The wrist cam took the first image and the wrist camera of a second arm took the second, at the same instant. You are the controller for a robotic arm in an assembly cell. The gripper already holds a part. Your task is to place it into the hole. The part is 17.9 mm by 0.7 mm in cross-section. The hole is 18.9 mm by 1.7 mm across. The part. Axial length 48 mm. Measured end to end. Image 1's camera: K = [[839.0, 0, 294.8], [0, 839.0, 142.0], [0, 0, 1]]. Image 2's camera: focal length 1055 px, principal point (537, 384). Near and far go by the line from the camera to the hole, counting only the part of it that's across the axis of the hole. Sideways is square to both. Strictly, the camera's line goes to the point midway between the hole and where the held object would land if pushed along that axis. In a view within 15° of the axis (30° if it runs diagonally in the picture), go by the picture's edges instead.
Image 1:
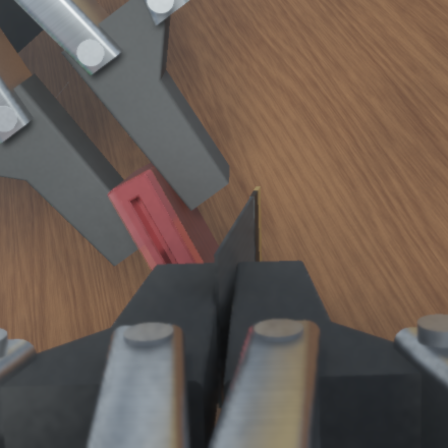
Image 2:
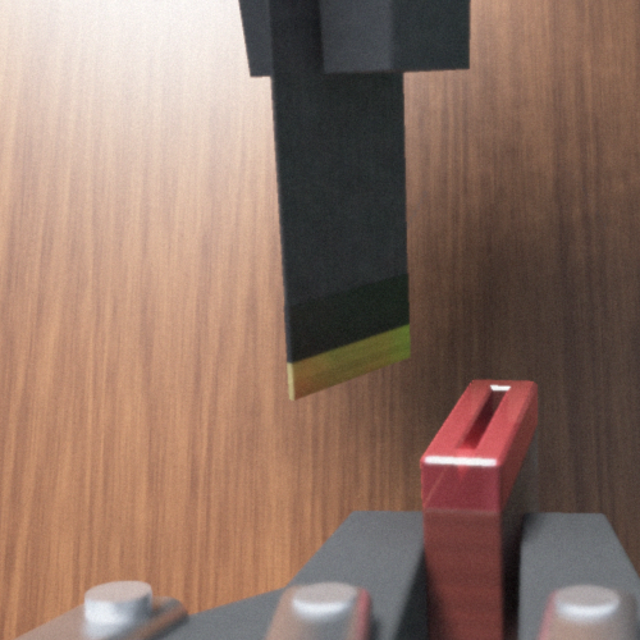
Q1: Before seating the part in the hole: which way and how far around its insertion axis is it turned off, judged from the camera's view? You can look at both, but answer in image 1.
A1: clockwise 27°
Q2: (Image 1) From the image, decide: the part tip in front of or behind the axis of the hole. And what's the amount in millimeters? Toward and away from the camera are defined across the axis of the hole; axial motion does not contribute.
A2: 9 mm in front
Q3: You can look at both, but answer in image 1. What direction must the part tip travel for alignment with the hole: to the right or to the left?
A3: Left
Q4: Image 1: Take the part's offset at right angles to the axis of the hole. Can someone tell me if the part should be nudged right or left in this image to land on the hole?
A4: It should be nudged left.
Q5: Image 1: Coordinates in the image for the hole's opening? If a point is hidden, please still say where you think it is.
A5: (161, 246)
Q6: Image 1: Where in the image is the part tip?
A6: (259, 238)
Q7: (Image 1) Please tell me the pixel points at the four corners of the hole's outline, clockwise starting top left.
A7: (129, 201), (138, 196), (192, 291), (183, 295)
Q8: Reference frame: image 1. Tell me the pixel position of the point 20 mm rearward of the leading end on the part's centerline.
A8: (245, 269)
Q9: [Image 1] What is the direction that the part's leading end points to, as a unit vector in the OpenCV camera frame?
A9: [0.06, -0.11, 0.99]
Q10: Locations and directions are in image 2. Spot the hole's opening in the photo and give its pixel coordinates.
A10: (484, 415)
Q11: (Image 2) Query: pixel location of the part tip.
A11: (353, 376)
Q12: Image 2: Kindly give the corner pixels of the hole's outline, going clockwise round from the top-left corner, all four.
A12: (492, 386), (507, 387), (475, 448), (457, 447)
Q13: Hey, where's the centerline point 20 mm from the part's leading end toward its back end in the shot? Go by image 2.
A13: (346, 194)
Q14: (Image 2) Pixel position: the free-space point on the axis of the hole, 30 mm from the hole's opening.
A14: (477, 113)
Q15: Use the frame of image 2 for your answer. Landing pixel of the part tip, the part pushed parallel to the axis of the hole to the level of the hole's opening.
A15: (354, 390)
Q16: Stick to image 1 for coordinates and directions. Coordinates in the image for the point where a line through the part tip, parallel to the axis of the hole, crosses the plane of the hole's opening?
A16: (259, 236)
